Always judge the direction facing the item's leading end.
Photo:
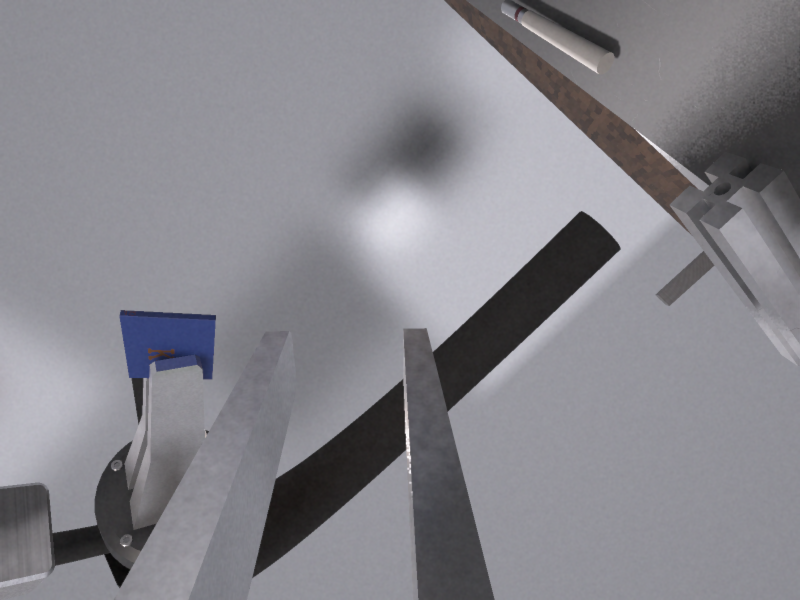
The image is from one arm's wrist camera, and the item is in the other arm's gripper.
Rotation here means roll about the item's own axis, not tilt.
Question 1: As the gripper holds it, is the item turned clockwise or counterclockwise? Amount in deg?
Clockwise, 14.4 degrees
